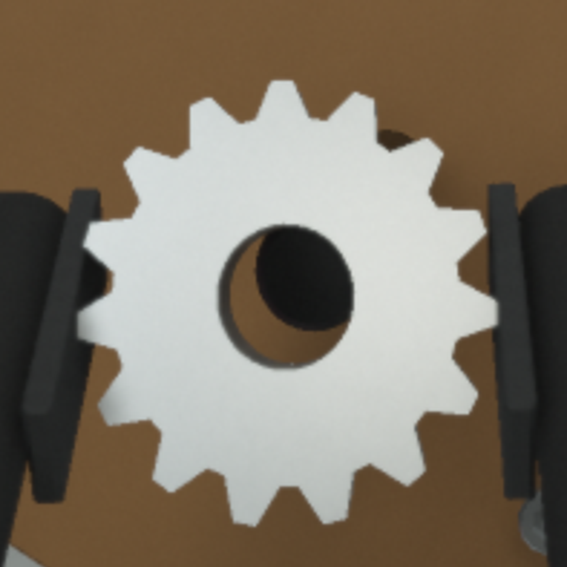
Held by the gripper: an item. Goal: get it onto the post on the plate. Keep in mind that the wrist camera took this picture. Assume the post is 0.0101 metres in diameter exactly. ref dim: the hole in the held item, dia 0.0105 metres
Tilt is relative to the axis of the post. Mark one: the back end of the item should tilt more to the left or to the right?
left

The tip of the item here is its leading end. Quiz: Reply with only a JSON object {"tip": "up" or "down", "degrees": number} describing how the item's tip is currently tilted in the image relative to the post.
{"tip": "down", "degrees": 10.9}

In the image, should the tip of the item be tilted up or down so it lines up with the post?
up
